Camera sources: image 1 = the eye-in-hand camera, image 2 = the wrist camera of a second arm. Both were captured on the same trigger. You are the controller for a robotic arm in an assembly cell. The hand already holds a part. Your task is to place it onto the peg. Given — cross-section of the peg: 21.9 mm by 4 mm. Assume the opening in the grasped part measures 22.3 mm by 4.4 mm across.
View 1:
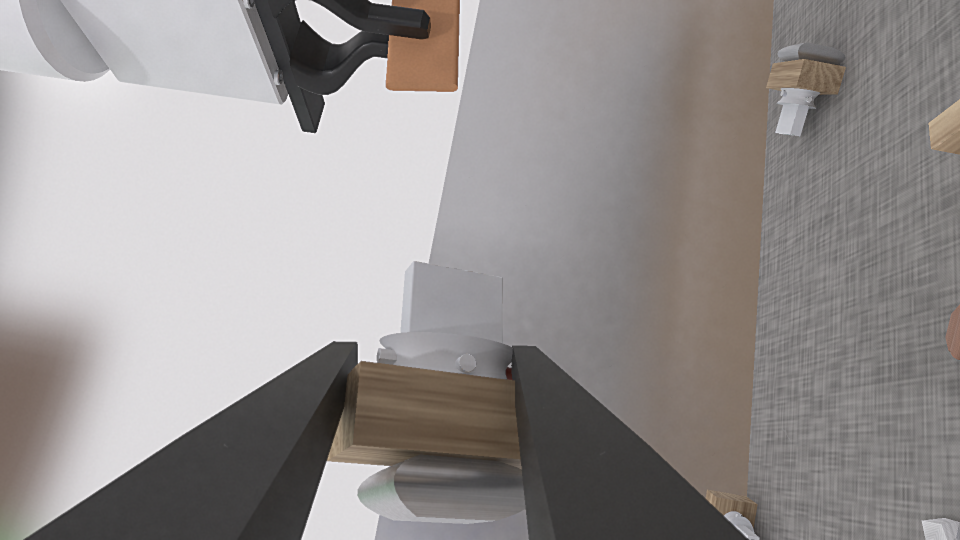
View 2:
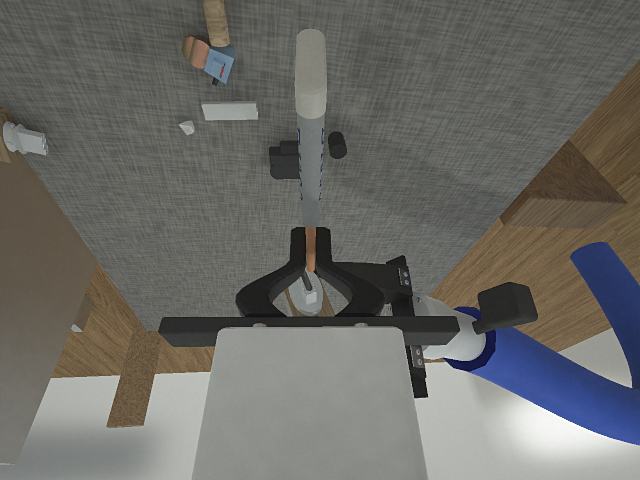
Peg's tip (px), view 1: (421, 87)
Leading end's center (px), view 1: (454, 274)
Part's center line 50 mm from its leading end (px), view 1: (446, 463)
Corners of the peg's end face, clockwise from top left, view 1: (385, 82), (457, 83), (457, 92), (386, 90)
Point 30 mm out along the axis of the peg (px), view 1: (417, 173)
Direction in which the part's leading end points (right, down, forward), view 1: [0.02, -0.92, 0.40]
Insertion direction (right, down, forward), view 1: [0.01, -0.92, 0.39]
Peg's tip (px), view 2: (310, 252)
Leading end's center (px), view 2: (304, 276)
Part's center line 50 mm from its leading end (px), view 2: (306, 301)
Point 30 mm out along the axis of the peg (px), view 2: (310, 275)
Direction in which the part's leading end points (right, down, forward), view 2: [0.01, -0.50, -0.86]
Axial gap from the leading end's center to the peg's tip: 5.91 cm
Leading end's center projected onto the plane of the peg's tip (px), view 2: (302, 233)
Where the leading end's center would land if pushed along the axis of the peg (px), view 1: (458, 96)
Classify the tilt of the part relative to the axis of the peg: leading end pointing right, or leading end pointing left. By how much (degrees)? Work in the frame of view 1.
Right, 1°
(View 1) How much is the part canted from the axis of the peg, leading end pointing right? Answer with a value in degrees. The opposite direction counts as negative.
1
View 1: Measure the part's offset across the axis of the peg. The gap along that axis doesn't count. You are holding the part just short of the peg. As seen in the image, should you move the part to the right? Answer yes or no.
No
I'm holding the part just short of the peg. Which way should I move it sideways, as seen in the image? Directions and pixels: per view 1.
Left.
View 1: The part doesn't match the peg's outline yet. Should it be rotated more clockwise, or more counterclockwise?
It should be rotated more counterclockwise.
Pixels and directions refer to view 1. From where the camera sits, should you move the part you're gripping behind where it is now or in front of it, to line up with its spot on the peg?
In front
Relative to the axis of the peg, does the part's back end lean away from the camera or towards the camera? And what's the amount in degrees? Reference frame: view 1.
0°
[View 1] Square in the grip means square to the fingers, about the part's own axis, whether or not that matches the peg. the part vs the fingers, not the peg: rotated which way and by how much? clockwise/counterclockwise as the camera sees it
clockwise, 21°
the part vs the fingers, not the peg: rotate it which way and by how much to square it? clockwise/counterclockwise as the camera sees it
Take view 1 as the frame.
counterclockwise, 21°
